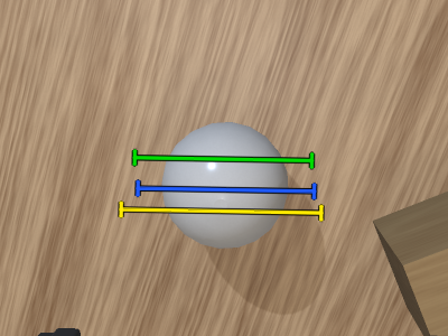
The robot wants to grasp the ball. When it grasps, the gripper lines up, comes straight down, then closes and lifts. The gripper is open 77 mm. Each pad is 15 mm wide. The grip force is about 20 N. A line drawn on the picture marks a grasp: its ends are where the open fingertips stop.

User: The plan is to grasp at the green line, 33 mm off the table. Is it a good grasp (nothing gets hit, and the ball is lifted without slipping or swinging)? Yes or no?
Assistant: Yes
